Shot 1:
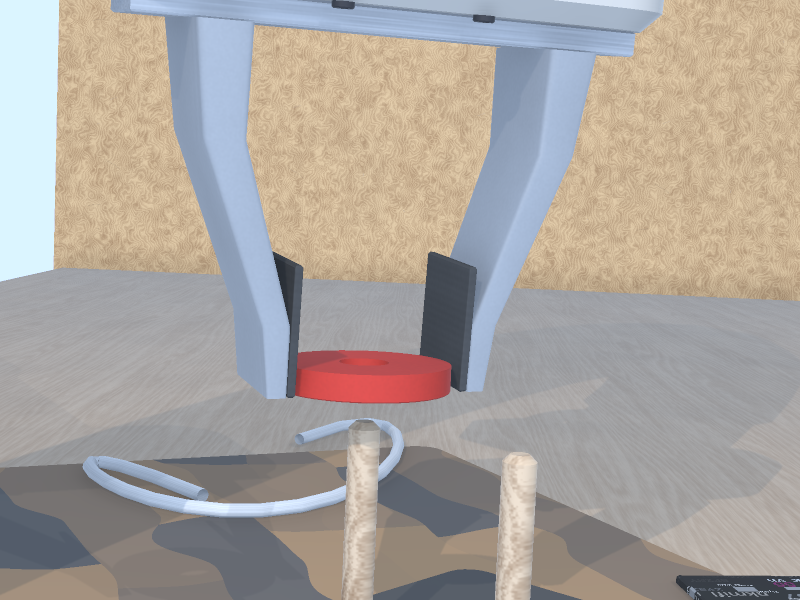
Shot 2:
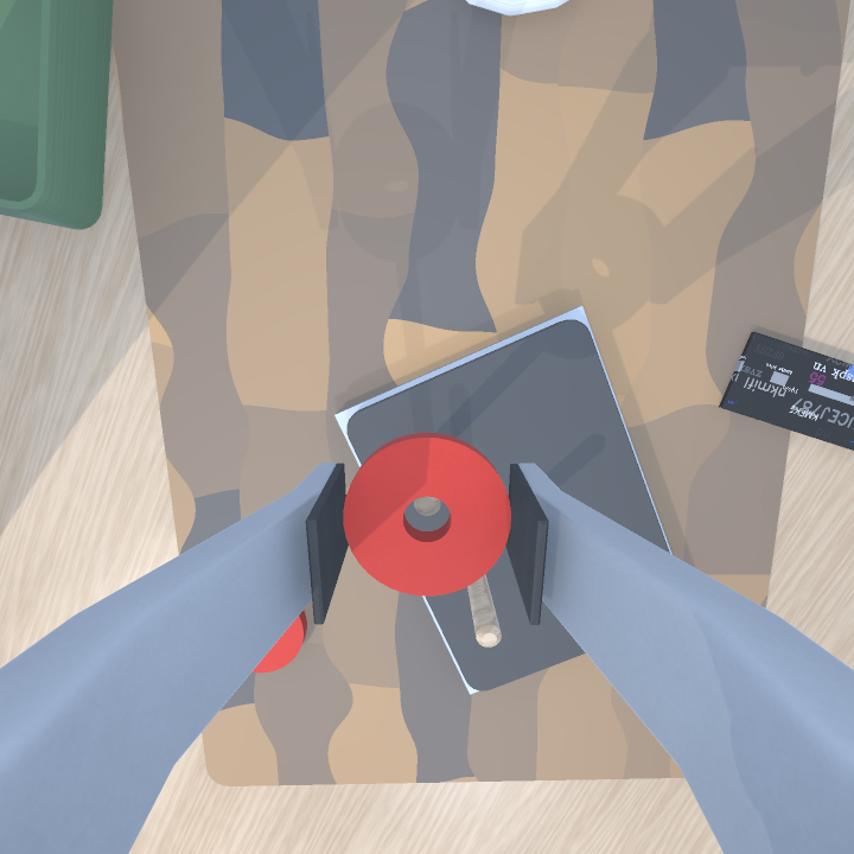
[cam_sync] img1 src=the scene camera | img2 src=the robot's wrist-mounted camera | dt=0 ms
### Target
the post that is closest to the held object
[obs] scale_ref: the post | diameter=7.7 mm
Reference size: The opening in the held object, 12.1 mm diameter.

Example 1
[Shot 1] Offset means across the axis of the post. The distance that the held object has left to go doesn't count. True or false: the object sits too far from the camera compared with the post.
True
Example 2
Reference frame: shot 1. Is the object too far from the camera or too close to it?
Too far from the camera, by 1.4 mm.
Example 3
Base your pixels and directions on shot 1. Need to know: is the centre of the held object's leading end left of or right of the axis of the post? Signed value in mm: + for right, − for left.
-0.7
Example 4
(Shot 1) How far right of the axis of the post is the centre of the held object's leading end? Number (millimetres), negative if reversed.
-0.7
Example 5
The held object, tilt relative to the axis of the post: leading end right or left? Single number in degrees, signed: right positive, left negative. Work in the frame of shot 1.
0.3
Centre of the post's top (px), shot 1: [364, 421]
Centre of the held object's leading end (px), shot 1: [363, 388]
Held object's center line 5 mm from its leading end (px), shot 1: [364, 368]
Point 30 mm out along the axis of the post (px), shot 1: [370, 296]
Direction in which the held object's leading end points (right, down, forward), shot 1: [-0.04, 1.00, 0.09]
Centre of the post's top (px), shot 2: [427, 505]
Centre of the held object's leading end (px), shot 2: [427, 510]
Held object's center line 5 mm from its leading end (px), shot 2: [427, 517]
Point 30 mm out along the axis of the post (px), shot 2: [428, 555]
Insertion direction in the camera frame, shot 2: [-0.01, -0.19, 0.98]
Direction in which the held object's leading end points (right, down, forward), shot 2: [0.00, -0.19, 0.98]
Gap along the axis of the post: 7.6 mm
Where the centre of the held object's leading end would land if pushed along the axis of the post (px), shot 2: [427, 499]
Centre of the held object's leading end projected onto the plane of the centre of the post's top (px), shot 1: [361, 419]
